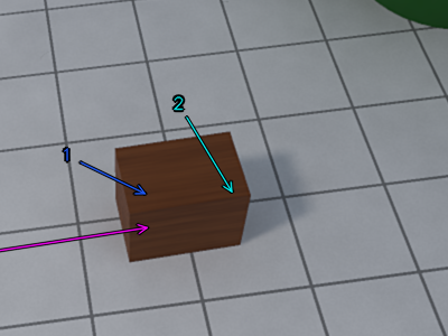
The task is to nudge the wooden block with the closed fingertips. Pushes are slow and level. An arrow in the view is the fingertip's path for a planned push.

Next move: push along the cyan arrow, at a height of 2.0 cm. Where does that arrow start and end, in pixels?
From (186, 117) to (231, 191)

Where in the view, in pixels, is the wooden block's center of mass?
(178, 197)

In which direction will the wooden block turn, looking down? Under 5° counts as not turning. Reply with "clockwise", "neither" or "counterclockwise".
clockwise
